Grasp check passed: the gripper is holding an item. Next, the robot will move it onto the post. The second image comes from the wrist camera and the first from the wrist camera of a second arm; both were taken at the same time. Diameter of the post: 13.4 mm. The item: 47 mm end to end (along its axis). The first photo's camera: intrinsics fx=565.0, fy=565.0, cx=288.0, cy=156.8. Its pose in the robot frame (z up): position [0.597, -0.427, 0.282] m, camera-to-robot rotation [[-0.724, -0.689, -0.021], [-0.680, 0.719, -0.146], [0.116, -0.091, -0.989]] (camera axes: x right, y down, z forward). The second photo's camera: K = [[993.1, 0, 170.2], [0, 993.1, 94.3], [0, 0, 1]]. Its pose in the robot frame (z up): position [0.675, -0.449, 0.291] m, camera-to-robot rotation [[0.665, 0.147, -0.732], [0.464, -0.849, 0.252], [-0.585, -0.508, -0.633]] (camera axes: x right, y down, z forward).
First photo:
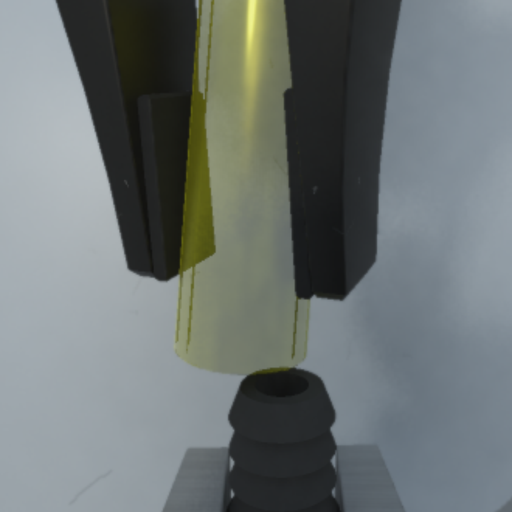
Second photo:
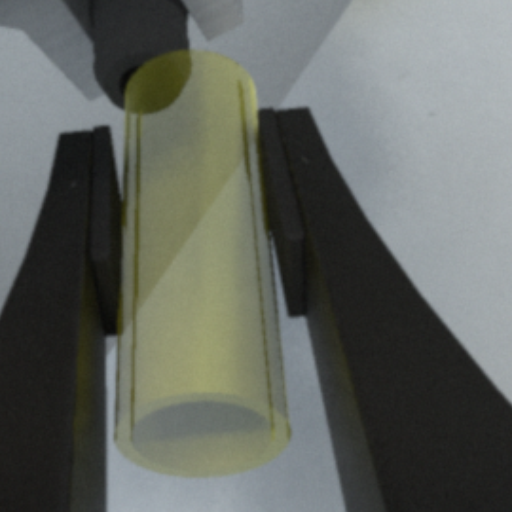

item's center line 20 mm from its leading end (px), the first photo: [252, 195]
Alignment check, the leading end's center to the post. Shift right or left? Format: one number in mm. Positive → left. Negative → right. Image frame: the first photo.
-5
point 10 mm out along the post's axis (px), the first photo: [281, 304]
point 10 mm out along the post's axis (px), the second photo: [146, 135]
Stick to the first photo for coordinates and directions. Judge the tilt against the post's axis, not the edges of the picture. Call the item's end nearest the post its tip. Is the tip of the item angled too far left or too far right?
Too far left
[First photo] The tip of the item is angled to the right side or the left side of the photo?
It is angled to the left side.
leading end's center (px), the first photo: [240, 350]
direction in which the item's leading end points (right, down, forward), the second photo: [-0.01, -0.69, 0.72]
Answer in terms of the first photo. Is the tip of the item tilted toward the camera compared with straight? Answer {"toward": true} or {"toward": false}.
{"toward": true}
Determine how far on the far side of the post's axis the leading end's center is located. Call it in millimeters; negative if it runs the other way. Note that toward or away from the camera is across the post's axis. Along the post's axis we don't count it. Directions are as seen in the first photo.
3
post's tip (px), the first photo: [281, 384]
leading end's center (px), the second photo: [190, 97]
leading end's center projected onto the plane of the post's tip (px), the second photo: [188, 81]
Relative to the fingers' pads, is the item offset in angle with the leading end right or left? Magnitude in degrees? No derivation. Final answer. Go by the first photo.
3° left
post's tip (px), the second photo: [143, 84]
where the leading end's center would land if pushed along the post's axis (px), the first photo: [241, 375]
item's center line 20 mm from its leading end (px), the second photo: [194, 217]
